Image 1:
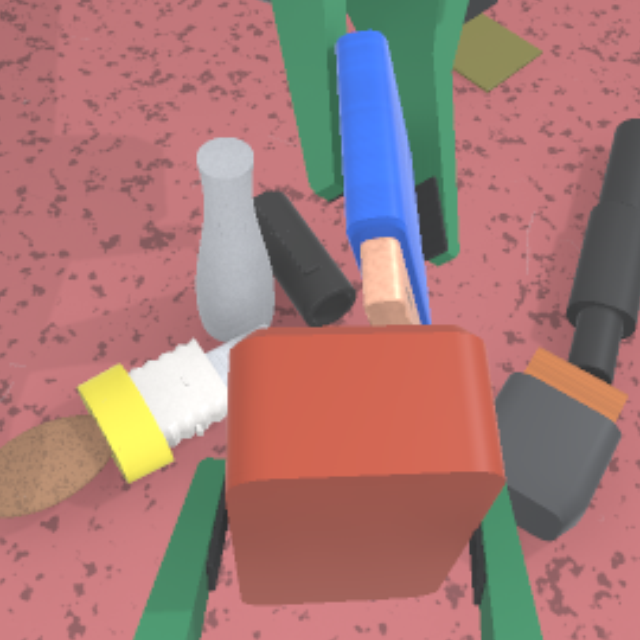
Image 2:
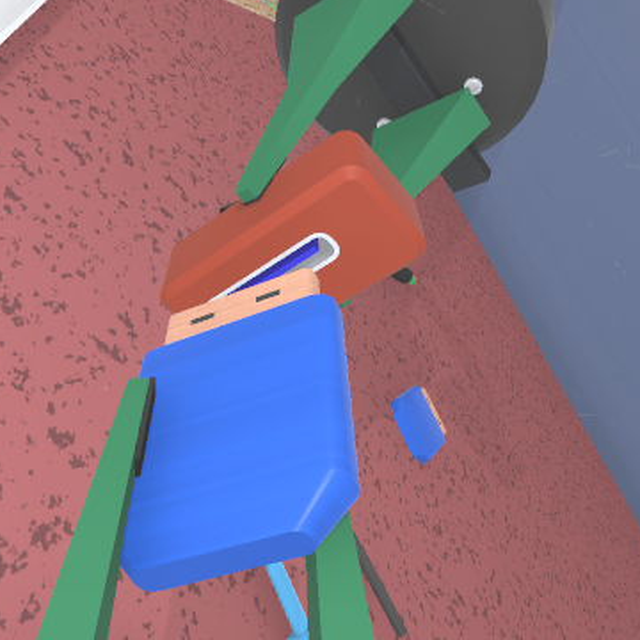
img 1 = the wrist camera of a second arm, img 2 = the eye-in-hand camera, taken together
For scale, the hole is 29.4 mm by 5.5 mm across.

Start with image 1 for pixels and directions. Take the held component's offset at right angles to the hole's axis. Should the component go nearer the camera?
Yes

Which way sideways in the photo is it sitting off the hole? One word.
right
